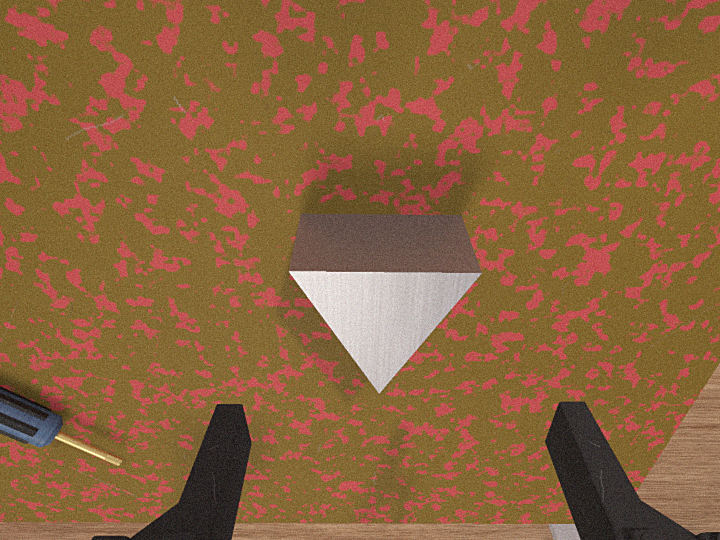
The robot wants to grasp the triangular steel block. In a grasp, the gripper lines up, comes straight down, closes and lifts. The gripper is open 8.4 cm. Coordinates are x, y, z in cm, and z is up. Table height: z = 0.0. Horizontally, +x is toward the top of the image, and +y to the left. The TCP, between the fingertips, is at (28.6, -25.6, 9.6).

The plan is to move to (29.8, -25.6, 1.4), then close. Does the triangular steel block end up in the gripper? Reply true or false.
true
